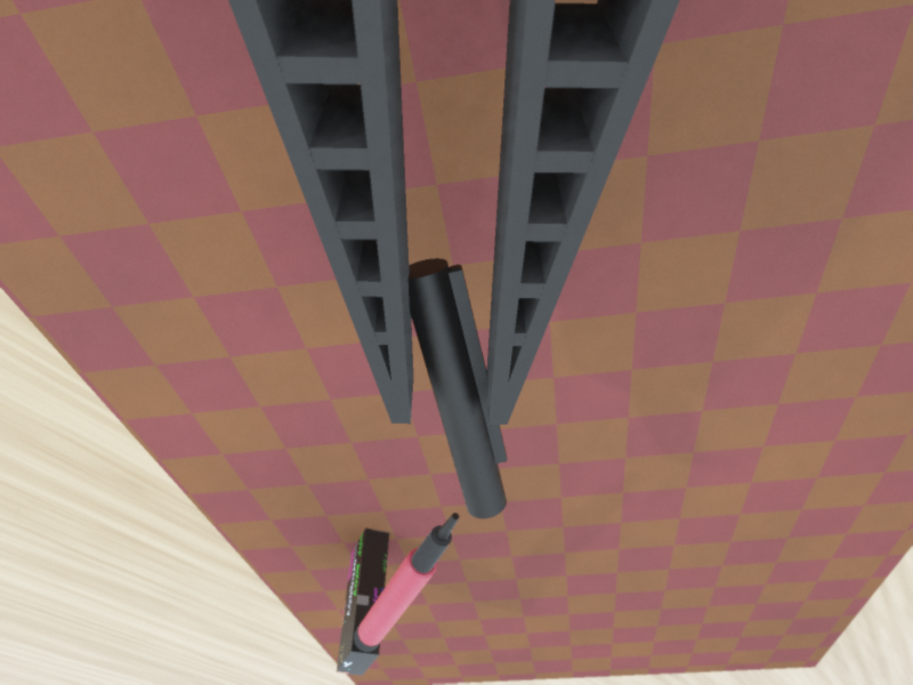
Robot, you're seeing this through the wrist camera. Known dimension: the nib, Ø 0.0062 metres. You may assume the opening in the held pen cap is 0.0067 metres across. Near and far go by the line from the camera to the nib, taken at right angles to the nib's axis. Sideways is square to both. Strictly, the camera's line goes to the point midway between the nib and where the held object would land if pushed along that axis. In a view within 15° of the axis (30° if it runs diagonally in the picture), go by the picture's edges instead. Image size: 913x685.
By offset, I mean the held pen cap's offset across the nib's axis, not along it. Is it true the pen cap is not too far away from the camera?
Yes
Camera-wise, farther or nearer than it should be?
Nearer
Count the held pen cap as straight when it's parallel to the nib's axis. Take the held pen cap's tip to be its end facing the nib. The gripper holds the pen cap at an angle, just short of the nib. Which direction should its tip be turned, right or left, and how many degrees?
Left, 37 degrees
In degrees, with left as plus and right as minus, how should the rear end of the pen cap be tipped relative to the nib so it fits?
-37°
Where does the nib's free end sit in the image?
(455,516)
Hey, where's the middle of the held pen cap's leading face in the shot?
(487,505)
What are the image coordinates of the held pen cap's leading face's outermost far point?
(496,491)
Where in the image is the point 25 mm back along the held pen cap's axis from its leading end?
(462,413)
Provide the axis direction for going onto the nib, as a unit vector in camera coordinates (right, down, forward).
[-0.35, 0.65, 0.68]
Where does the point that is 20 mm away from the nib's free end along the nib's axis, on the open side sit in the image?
(487,473)
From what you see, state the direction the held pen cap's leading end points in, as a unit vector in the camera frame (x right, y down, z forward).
[0.22, 0.86, 0.46]
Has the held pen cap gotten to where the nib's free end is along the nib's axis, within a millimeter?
no
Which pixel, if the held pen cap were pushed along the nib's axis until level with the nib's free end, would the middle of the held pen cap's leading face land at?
(465,532)
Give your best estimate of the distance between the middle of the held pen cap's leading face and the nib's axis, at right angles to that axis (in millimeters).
5
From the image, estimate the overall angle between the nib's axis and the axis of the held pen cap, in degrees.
38
